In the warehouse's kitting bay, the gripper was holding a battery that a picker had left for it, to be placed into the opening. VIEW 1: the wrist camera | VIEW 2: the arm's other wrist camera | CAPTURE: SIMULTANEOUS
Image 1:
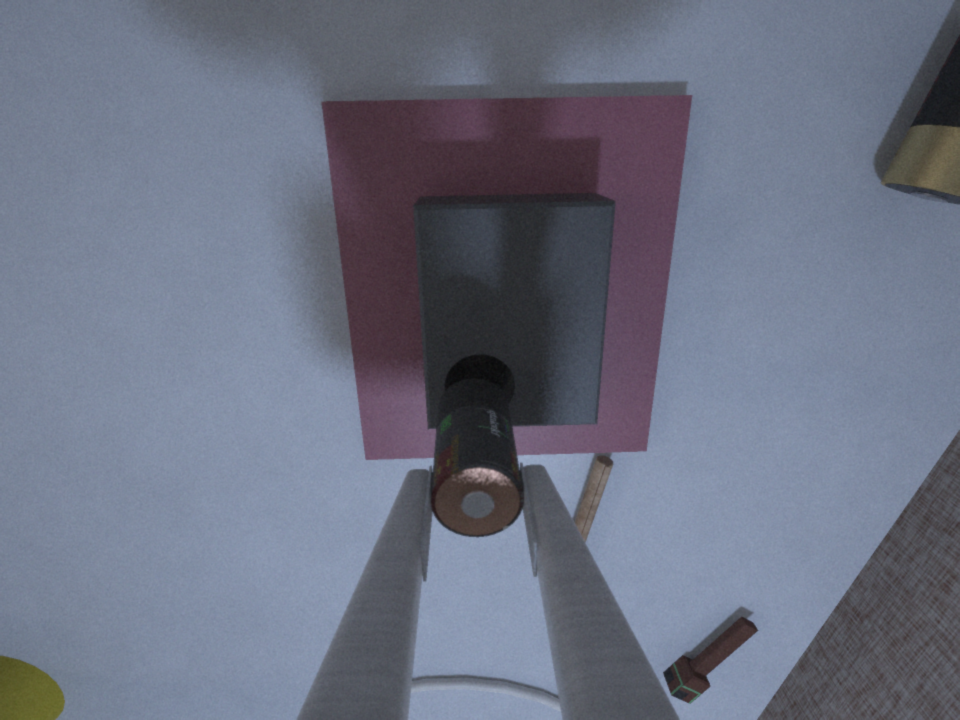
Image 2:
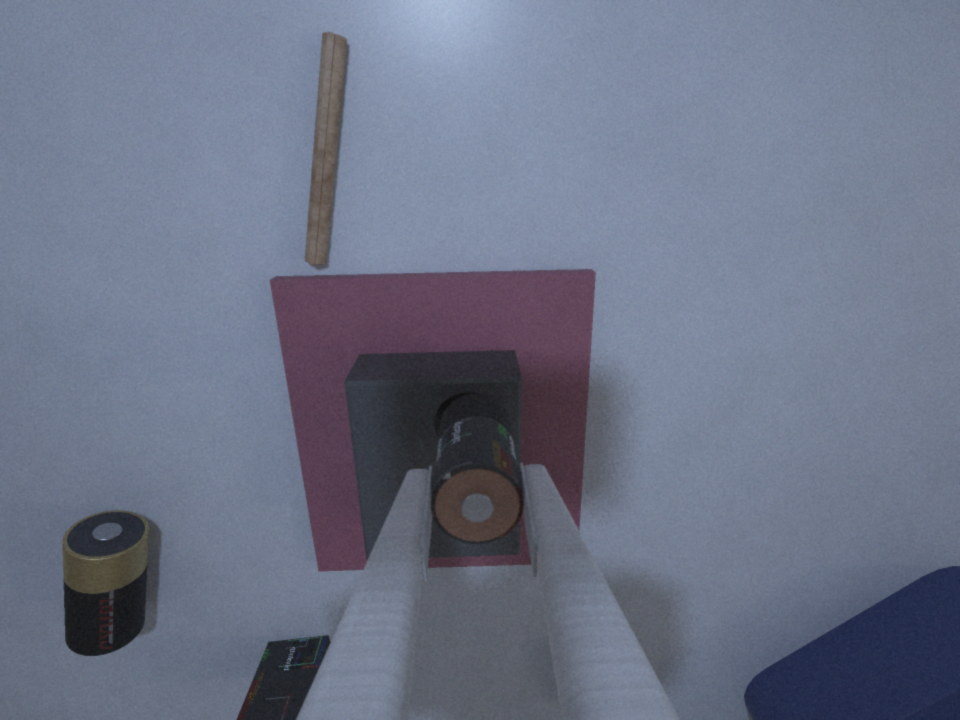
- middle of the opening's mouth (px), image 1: x=479, y=386
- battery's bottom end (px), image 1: x=473, y=409
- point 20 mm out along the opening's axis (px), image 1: x=481, y=412
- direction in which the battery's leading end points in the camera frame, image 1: [-0.03, -0.43, 0.90]
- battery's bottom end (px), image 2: x=475, y=426
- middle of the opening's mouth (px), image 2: x=468, y=423
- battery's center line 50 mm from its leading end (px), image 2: x=477, y=506
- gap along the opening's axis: 10 mm
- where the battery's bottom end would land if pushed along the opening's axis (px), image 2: x=475, y=413
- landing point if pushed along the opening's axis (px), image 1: x=472, y=397
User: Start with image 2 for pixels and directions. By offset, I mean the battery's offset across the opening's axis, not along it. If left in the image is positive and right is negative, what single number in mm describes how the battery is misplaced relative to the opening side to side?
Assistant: -3 mm
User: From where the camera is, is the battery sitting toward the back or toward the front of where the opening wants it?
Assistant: front
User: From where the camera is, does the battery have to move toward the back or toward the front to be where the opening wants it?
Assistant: back
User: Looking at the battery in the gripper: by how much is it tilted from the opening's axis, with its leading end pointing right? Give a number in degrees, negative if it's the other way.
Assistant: 0
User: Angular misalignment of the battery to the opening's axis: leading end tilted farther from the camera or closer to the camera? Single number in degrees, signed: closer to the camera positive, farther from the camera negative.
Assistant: -2
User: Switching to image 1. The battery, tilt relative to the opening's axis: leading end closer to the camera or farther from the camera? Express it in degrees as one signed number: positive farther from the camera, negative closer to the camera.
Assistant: -2
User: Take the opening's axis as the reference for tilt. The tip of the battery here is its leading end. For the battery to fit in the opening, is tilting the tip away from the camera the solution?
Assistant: Yes
